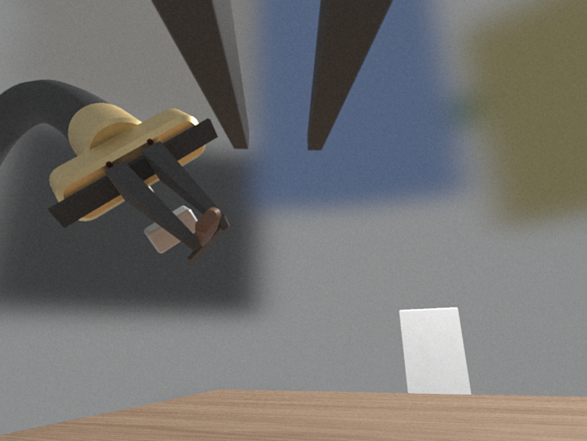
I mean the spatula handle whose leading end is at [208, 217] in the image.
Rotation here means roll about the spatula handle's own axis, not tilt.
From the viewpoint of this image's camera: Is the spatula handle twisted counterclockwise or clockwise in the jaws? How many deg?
11 degrees counterclockwise

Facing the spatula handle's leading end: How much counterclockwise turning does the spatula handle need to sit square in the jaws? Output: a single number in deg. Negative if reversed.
-11

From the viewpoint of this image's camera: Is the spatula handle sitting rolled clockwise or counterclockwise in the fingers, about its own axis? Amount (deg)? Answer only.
11 degrees counterclockwise

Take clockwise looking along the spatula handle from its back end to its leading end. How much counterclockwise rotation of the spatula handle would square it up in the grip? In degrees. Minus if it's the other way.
+11
